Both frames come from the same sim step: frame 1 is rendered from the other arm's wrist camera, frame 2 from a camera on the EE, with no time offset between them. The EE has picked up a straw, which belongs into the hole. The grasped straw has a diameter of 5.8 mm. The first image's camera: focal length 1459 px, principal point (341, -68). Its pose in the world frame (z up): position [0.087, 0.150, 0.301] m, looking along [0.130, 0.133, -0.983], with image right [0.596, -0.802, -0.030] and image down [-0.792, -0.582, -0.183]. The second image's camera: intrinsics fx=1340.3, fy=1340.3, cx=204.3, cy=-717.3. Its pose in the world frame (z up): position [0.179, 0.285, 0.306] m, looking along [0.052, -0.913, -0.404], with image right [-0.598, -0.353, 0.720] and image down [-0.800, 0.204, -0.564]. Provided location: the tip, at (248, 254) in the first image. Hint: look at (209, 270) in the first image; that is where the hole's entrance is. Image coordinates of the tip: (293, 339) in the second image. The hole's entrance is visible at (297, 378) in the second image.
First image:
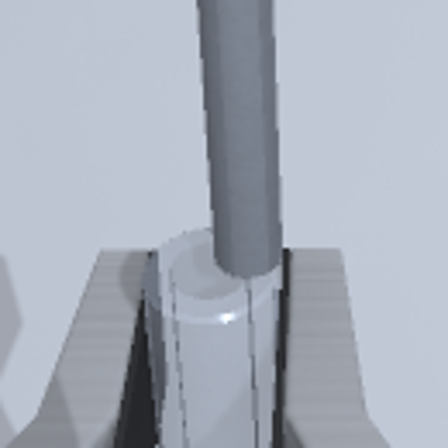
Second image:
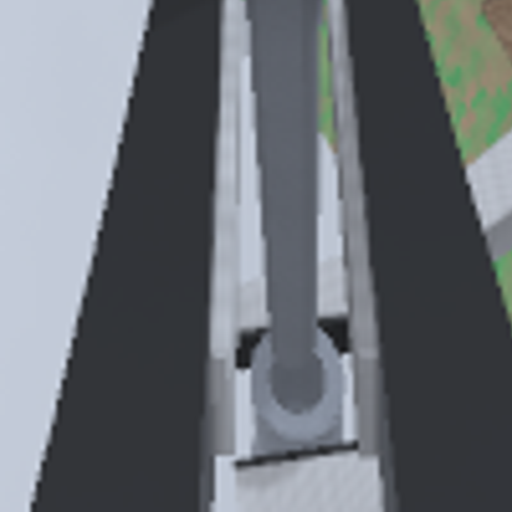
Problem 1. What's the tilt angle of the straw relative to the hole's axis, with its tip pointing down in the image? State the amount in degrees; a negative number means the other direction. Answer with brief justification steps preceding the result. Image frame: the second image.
Tip at (293, 339)
50 mm back along its center line: (289, 203)
If it were straight, that would be at (289, 203)
The difference has a component of 0.0 px up in the image
At about 11.76 px/mm, that's 0.0 / 11.76 = 0.0 mm
Its rear end leans asin(0.0 / 50) = 0° that way
So: 0
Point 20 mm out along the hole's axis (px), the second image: (296, 333)
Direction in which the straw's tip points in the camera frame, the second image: [0.05, 0.77, 0.64]
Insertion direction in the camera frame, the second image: [0.05, 0.77, 0.64]
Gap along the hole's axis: 1.9 mm
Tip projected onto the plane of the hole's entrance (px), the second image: (293, 343)
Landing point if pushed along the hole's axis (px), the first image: (249, 270)
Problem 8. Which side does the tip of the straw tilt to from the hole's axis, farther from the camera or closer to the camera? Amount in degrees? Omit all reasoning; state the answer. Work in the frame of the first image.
0 deg
